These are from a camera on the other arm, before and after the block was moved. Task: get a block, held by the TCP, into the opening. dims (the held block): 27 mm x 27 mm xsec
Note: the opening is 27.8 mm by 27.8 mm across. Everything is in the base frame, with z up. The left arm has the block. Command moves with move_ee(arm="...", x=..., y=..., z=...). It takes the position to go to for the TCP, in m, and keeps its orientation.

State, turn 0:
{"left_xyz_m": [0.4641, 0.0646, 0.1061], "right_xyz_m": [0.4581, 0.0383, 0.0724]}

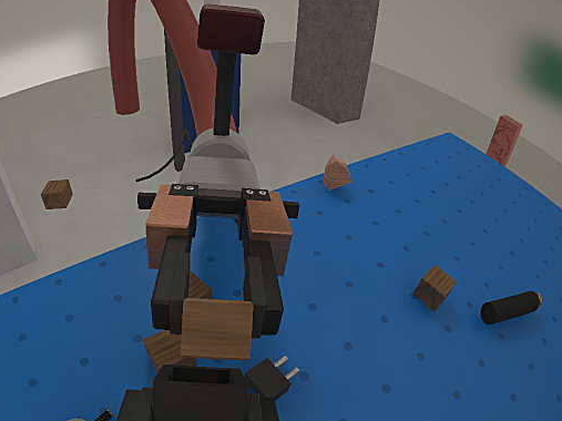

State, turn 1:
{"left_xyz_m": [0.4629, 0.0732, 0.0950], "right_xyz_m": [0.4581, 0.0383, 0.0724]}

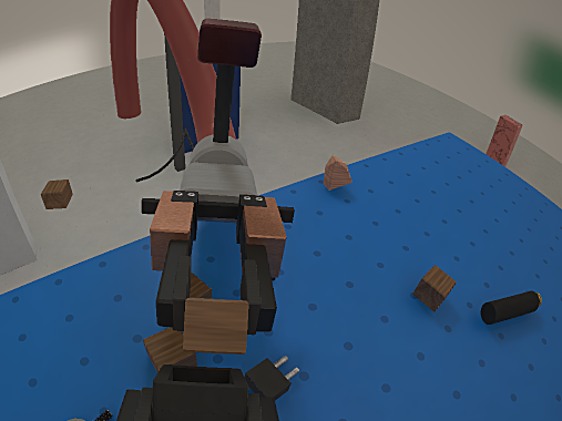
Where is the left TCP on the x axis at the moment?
0.4629
